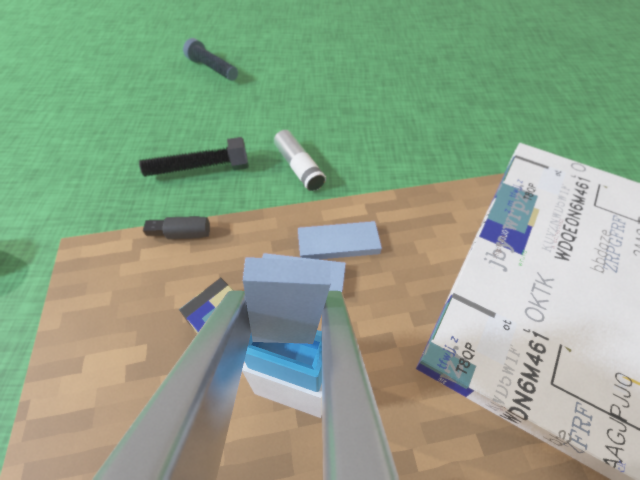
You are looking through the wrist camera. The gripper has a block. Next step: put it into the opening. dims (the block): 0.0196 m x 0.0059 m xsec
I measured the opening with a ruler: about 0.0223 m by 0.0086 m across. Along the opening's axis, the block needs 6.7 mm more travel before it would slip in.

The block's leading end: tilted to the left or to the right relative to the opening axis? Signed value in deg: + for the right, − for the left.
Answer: -5

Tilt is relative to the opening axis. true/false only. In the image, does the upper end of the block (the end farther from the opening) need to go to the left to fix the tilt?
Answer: true

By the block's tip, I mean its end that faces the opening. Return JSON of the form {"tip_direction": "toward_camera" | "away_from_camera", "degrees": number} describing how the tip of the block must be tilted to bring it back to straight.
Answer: {"tip_direction": "toward_camera", "degrees": 5}

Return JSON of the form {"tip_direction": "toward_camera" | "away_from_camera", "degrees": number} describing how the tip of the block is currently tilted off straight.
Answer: {"tip_direction": "away_from_camera", "degrees": 5}

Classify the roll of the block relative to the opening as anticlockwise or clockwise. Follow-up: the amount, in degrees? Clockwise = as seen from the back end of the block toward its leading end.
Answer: anticlockwise, 19°

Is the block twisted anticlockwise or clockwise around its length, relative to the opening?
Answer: anticlockwise

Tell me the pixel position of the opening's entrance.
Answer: (285, 342)

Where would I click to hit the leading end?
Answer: (283, 334)

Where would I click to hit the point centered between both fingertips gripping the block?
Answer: (286, 311)

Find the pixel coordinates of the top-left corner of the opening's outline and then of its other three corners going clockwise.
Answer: (260, 321), (320, 340), (311, 364), (250, 343)

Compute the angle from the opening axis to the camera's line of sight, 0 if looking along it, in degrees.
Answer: 21°

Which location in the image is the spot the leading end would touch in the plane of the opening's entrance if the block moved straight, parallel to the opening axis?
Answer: (285, 341)

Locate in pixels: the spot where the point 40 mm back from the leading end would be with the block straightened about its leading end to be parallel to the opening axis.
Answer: (270, 271)
